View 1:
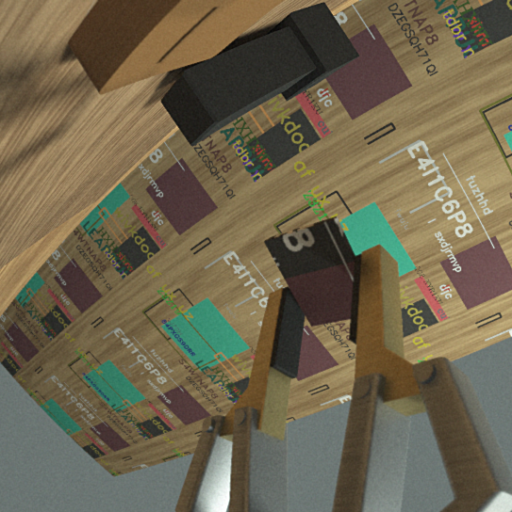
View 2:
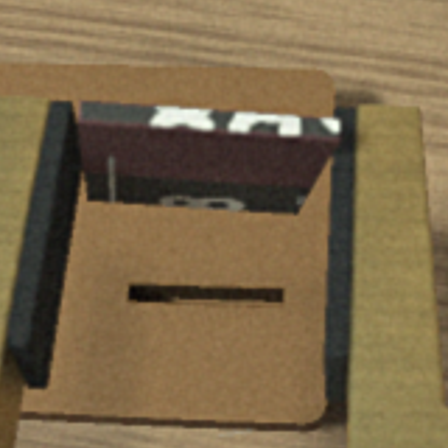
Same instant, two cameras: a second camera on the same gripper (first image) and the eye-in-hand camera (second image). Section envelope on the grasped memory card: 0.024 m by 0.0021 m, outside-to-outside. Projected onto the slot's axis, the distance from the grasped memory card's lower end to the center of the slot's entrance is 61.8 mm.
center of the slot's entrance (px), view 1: (185,36)
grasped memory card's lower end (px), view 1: (298,229)
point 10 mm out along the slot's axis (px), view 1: (204,65)
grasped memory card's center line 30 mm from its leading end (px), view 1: (342,313)
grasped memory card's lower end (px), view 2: (192,199)
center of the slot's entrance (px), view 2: (205,294)
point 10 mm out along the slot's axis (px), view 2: (198,283)
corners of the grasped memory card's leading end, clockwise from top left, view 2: (88,183), (297,197), (297,215), (87,201)
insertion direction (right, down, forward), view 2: [-0.02, 0.27, 0.96]
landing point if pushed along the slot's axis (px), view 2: (236,295)
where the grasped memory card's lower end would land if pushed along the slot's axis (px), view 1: (173,48)

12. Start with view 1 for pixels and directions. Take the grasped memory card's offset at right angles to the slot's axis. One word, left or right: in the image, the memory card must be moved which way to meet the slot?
right

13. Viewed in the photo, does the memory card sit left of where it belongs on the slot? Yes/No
Yes

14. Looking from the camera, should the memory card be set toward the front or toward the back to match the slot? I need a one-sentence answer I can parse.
It should be set toward the front.

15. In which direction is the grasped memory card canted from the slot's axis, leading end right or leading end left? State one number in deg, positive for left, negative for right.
-8

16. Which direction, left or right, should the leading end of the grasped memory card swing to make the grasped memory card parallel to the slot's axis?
left

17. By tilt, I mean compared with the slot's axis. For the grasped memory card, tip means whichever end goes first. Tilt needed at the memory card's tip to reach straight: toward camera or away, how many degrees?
Away, 5°

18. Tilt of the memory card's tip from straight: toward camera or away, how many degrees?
Toward, 5°
